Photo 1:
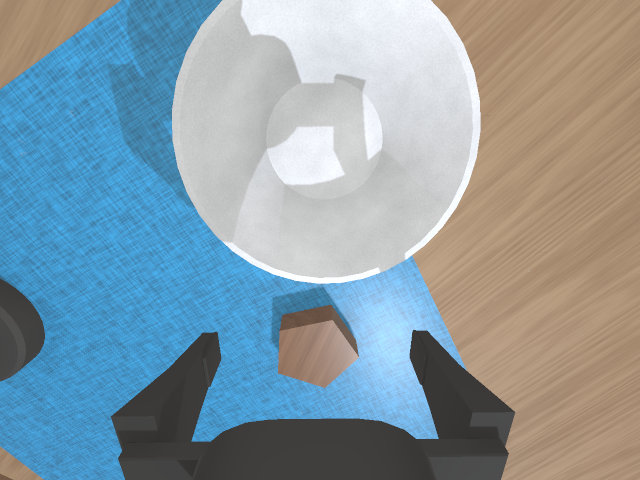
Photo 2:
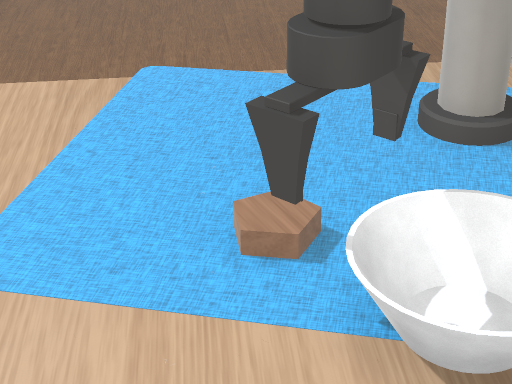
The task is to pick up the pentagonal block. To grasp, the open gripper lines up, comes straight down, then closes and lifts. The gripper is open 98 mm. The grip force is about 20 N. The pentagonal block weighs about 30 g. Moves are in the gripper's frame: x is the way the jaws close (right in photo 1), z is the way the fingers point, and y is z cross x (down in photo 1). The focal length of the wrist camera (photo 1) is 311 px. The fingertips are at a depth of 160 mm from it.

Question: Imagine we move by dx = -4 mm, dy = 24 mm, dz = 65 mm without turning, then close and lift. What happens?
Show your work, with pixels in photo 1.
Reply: Open fingertips: (244, 312) and (377, 311)
Their height above the table: 8 mm
Way in: clear.
The fingers overlap it by 12 mm from their tips.
Width at the pads: 42 mm
Once gripped, the pads press on it about 20° from head-on.
Weight: about 30 g
Center of mass: (314, 345), 25 mm horizontally from the middle of where it's gripped
The pads can hold that.
Answer: It's held firmly, and lifts cleanly.
